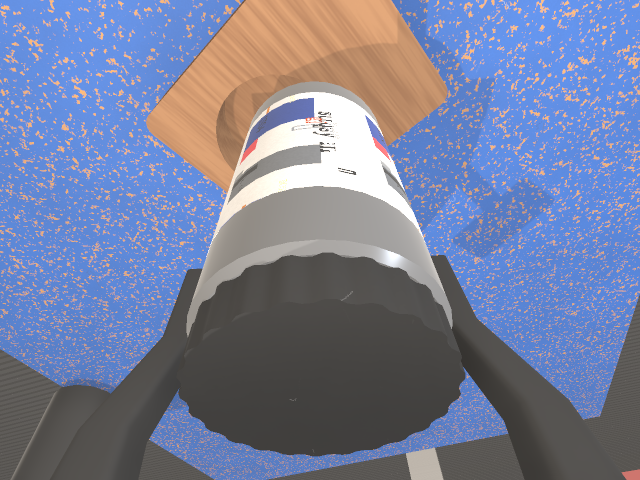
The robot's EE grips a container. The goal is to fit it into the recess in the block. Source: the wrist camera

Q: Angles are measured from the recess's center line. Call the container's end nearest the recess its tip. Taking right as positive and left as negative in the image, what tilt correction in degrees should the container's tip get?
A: -1.8°
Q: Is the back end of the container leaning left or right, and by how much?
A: Left, 1.8°
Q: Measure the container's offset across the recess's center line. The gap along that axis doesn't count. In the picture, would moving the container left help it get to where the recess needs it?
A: Yes
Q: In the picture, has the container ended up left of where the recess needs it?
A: No
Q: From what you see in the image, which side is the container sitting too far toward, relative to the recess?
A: The right
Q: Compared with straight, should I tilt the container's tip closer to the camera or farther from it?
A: Closer to the camera.
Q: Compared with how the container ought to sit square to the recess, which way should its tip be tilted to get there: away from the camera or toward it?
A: Toward it
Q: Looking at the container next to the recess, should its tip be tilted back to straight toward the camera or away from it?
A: Its tip should be tilted back toward the camera.
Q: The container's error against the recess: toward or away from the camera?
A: Toward
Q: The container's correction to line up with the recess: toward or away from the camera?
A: Away
